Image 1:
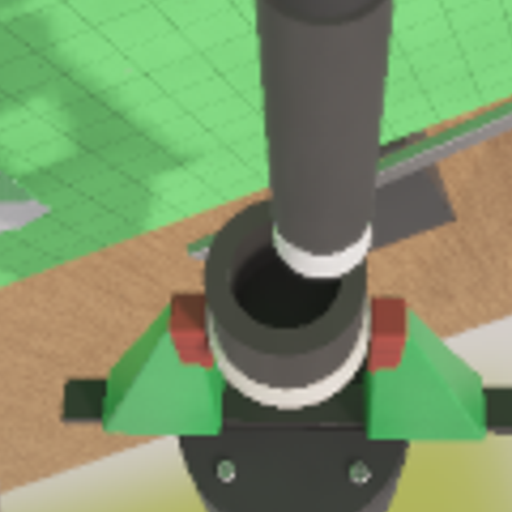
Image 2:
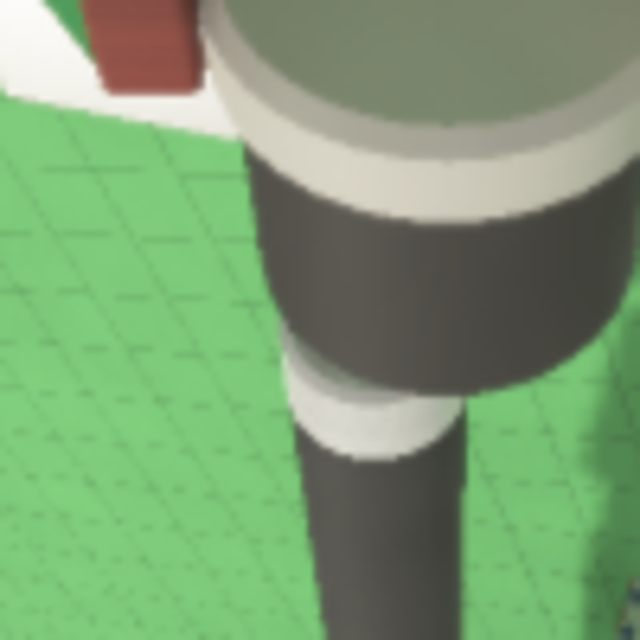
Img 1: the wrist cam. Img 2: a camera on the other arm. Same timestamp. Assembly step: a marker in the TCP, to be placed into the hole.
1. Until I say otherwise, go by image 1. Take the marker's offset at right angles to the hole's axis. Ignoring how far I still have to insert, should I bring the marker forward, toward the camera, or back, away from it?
I should bring it forward.

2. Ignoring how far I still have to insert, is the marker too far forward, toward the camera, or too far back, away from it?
It's too far back.

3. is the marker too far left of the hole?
no

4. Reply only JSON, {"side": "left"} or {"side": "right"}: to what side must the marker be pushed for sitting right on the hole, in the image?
{"side": "left"}
